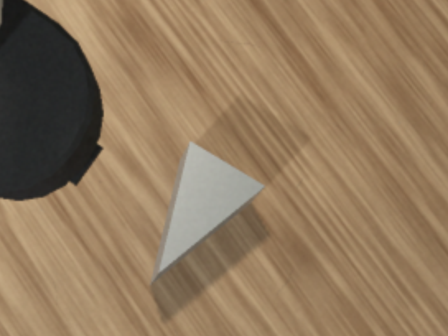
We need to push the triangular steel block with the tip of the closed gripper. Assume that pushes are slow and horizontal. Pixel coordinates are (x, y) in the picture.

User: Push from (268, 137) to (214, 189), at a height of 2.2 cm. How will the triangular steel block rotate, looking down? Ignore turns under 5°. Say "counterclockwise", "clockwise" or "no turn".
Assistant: no turn
